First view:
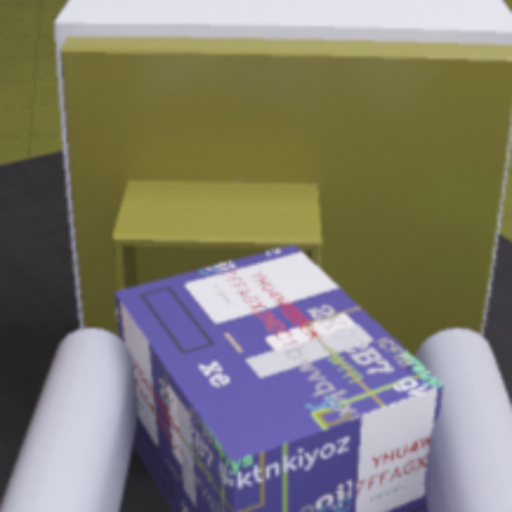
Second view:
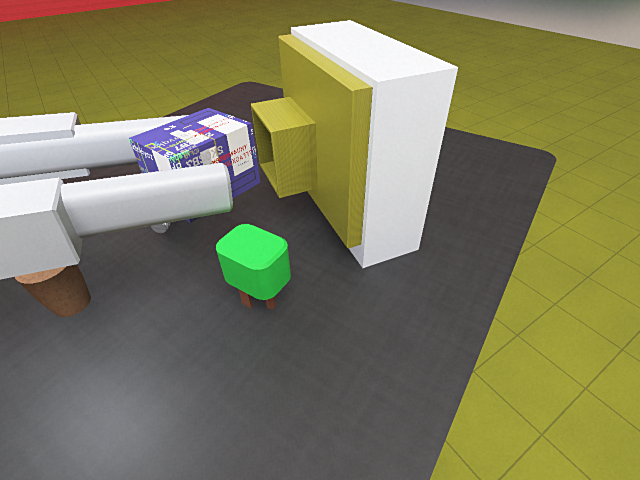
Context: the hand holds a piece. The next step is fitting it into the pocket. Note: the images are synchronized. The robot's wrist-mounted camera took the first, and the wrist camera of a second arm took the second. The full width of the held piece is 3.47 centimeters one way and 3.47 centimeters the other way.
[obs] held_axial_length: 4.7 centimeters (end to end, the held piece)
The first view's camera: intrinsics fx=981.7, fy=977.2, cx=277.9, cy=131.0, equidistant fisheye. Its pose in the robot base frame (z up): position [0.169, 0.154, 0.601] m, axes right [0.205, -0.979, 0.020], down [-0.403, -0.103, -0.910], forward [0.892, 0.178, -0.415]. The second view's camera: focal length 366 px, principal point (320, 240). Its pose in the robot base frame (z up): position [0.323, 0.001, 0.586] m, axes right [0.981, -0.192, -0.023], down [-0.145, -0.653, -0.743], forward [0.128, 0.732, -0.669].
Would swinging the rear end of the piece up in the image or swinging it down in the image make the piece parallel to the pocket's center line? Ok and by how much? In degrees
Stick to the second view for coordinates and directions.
up, 11.5°
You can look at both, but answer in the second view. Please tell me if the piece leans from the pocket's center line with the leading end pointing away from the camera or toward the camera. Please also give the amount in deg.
away, 25.3°
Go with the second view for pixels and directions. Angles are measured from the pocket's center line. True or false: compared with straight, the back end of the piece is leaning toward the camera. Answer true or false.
true
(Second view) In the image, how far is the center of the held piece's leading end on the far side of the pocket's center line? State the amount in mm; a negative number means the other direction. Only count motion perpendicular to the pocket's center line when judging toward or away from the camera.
-2.9
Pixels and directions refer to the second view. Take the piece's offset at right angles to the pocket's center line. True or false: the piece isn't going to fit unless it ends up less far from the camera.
False
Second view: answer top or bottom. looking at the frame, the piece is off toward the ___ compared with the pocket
top
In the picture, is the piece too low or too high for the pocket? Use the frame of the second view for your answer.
It's too high in the picture.
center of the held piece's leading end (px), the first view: (210, 346)
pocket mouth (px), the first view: (217, 324)
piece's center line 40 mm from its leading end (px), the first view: (316, 478)
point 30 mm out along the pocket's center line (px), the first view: (208, 421)
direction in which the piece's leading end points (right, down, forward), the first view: [-0.46, -0.36, 0.81]
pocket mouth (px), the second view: (264, 150)
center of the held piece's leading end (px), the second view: (234, 145)
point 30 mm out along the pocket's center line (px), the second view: (213, 162)
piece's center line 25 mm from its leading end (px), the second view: (197, 163)
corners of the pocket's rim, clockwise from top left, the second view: (251, 107), (270, 134), (277, 193), (260, 164)
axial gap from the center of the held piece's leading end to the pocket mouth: 16.4 mm
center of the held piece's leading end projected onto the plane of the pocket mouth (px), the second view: (263, 139)
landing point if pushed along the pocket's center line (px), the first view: (215, 297)
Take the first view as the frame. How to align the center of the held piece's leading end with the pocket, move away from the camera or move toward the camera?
away
